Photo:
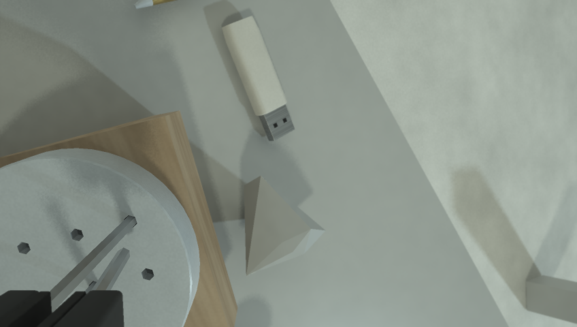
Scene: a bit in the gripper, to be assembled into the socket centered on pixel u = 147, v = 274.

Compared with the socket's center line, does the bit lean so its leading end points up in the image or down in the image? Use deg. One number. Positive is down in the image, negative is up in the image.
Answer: 2

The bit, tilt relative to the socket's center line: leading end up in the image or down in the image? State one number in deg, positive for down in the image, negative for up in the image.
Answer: 2

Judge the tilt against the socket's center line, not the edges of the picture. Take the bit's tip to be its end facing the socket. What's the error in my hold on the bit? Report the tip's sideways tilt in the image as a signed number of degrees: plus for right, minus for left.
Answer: -6°

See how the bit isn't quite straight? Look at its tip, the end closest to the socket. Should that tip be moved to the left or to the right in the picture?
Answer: Right

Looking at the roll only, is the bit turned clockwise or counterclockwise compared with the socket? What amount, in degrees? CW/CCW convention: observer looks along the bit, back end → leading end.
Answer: clockwise, 14°

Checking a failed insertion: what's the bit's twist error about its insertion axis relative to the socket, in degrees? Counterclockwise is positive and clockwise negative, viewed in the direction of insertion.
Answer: -14°

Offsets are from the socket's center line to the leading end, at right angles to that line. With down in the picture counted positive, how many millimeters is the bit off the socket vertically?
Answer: -9 mm

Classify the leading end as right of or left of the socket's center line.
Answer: left

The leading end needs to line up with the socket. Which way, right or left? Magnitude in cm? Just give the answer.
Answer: right, 0.3 cm
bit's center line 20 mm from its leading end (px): [105, 283]
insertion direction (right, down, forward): [-0.01, -0.19, 0.98]
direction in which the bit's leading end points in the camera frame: [-0.12, -0.15, 0.98]
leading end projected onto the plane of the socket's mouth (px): [133, 242]
